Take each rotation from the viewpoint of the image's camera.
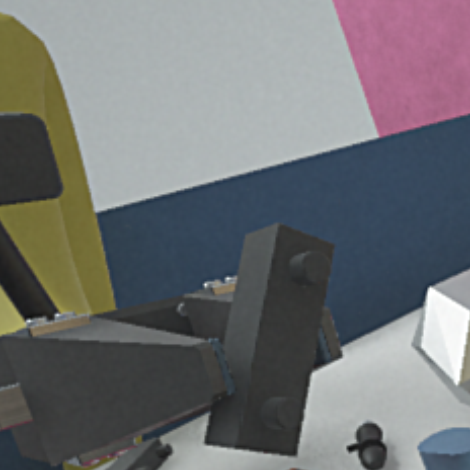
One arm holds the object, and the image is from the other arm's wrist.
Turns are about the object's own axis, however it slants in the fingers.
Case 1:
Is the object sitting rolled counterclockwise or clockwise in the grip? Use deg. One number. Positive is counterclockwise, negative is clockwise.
-29
